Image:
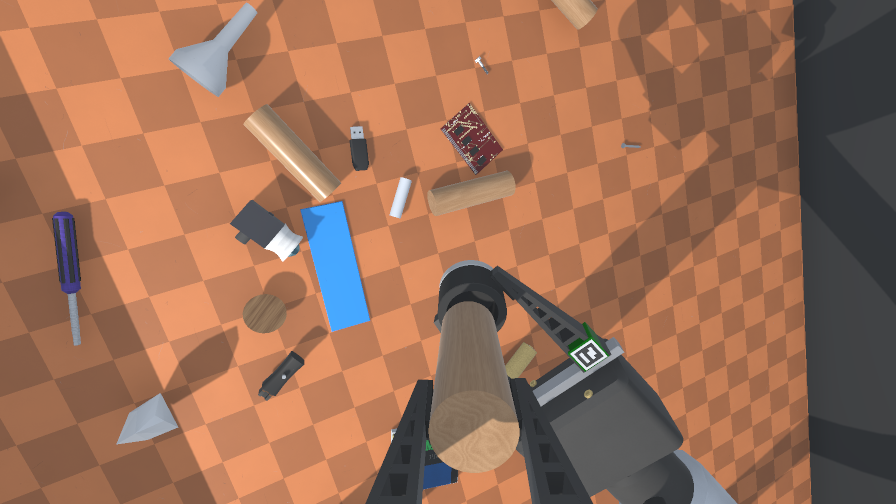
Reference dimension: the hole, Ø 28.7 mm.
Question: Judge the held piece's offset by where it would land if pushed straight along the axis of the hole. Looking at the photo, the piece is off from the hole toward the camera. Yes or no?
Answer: No
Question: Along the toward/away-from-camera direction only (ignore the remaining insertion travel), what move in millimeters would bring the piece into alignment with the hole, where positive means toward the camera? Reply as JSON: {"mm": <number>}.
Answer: {"mm": 3.0}
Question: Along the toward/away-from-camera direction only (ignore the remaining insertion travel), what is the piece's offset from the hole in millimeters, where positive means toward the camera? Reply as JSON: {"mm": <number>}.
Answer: {"mm": -3.0}
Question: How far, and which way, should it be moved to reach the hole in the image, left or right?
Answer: 2.5 mm right
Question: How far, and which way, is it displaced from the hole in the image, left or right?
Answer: 2.5 mm left
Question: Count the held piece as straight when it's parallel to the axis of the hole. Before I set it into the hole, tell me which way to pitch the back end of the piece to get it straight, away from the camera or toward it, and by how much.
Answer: Away from the camera by 14°
